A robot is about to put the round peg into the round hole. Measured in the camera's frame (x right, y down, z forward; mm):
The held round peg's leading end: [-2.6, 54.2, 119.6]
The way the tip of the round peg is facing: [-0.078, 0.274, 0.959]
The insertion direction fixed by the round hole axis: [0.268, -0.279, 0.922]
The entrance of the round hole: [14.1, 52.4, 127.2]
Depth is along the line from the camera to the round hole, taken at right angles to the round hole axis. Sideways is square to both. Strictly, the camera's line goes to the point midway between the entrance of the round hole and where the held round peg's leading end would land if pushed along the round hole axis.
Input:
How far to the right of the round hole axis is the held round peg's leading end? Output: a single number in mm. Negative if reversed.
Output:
-13.7
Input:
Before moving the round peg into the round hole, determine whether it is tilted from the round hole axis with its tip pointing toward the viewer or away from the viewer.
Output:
Away
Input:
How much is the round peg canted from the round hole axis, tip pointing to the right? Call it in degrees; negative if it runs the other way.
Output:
-9.1
